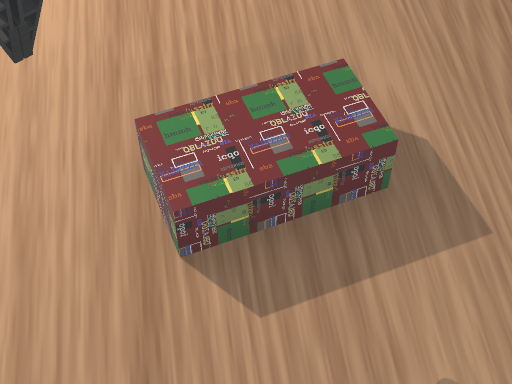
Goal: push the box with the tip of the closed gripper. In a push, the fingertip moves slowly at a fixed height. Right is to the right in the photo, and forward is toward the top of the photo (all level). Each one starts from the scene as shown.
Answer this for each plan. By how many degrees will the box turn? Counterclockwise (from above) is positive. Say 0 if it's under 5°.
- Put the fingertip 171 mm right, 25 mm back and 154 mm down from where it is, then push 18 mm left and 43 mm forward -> 0
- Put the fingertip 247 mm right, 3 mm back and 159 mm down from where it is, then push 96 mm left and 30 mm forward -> 14
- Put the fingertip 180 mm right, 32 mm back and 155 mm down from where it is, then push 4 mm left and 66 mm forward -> 25
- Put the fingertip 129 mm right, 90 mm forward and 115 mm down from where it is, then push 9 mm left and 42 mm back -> 21
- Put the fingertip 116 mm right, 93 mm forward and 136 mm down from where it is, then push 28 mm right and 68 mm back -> 22
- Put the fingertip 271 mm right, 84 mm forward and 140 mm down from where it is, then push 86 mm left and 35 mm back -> 0
